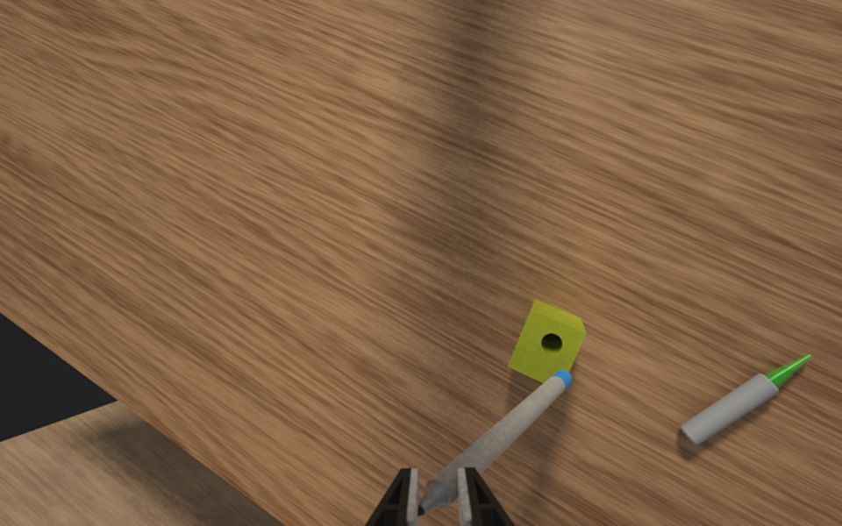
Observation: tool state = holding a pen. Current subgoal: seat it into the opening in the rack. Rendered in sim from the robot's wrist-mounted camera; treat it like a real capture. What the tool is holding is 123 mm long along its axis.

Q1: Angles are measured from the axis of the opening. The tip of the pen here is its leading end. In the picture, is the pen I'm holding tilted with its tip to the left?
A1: No

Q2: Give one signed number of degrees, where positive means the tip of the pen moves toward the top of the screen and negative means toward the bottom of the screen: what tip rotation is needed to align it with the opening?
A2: -2

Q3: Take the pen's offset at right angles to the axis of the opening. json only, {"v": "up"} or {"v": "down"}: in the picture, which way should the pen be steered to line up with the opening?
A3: {"v": "up"}

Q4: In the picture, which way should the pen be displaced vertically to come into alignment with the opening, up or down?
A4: Up

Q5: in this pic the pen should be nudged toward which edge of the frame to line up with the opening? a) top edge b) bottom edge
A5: a

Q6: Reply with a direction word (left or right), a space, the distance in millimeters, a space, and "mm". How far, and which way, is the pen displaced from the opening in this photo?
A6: right 5.8 mm
